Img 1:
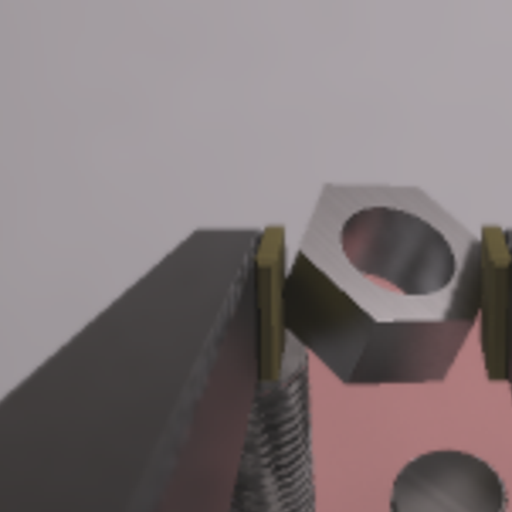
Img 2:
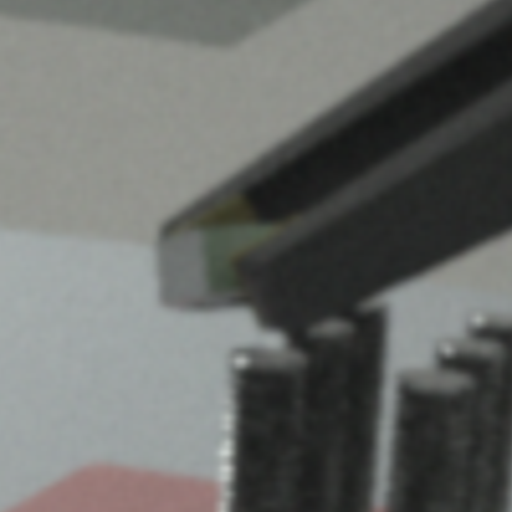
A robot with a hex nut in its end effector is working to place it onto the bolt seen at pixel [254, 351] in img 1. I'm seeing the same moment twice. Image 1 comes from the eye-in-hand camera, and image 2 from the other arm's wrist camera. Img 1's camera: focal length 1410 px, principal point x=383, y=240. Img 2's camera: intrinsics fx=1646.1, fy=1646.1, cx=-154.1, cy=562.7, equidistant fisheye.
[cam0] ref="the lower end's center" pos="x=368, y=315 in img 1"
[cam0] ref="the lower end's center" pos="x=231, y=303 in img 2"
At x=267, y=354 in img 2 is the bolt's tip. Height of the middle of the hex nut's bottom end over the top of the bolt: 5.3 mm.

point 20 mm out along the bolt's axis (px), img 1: x=241, y=218
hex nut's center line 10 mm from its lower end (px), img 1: x=398, y=251
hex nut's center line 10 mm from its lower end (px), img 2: x=225, y=238
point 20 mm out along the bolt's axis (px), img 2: x=274, y=218
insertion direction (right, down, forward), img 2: [0.00, 0.94, 0.33]
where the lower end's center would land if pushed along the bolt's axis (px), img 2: x=229, y=337
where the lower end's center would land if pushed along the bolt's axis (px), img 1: x=368, y=348
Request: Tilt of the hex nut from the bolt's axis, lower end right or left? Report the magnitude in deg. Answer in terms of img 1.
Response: left, 18°
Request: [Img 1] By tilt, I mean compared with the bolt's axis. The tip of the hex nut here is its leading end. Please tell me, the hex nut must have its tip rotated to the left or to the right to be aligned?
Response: To the right.
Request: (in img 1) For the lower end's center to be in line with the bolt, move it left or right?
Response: left
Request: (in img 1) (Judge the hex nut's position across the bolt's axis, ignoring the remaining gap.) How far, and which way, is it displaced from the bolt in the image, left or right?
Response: 12.6 mm right
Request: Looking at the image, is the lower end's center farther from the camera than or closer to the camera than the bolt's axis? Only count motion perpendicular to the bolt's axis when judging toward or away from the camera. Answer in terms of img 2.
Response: farther
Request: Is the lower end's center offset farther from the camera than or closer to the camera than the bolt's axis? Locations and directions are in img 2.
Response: farther
